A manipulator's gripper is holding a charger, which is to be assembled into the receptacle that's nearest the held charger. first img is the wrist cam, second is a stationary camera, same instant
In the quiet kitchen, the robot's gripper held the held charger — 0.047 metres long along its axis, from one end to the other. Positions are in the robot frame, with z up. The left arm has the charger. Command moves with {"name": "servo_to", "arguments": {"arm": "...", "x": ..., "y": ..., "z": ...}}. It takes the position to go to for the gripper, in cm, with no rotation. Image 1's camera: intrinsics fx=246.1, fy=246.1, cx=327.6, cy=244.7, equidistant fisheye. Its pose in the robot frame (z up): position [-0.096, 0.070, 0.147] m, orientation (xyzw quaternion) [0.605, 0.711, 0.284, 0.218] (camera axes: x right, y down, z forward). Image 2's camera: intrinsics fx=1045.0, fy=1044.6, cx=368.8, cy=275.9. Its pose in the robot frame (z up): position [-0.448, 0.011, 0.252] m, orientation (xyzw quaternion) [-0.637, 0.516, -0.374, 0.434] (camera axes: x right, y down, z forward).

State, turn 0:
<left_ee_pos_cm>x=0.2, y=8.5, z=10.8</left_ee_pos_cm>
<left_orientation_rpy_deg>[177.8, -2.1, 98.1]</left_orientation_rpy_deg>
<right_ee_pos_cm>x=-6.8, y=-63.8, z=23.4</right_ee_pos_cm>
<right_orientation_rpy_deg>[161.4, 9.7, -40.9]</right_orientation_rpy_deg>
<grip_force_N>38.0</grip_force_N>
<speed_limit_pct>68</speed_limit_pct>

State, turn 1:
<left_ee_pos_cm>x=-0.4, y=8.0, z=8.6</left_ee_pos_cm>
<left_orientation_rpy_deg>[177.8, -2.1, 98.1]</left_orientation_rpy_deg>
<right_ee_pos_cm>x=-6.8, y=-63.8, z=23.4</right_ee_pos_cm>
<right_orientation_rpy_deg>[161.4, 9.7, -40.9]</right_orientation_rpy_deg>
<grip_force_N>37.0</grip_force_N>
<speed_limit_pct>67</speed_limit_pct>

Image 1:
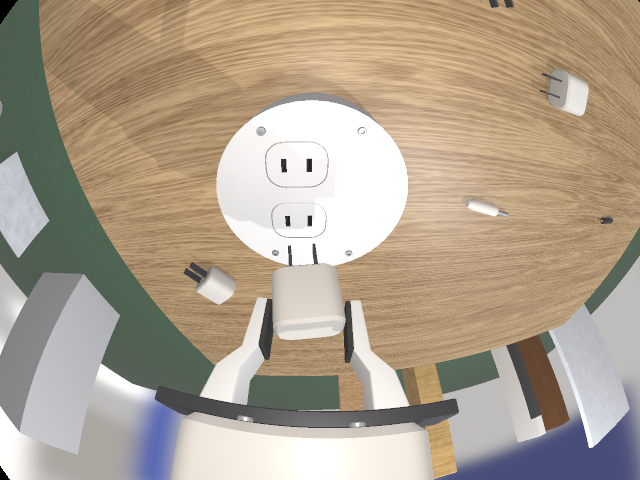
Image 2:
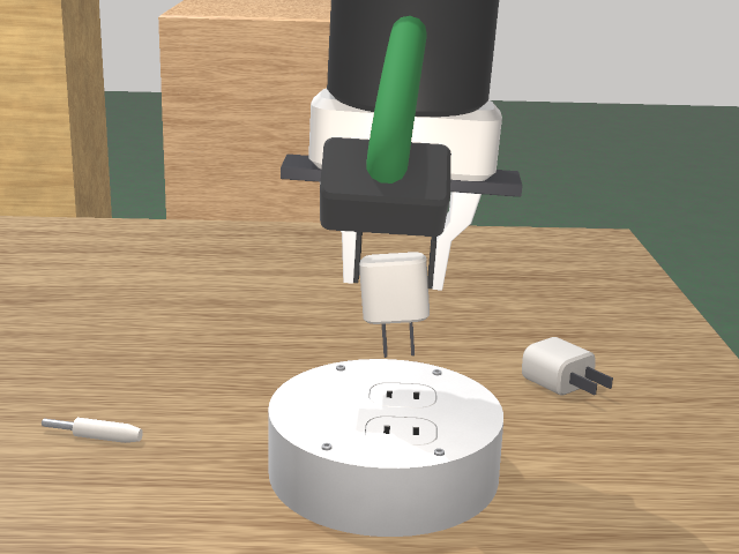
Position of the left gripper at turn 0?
x=0.2, y=8.5, z=10.8

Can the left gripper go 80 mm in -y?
{"name": "servo_to", "arguments": {"arm": "left", "x": -0.4, "y": 0.0, "z": 8.6}}
